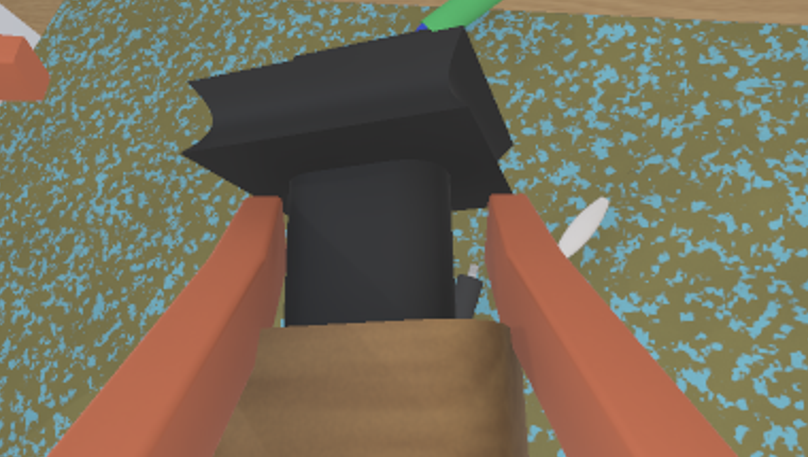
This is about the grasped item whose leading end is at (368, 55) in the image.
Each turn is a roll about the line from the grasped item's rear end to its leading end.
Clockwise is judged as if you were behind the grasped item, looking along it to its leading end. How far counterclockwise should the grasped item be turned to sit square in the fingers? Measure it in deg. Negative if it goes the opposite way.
-19.2
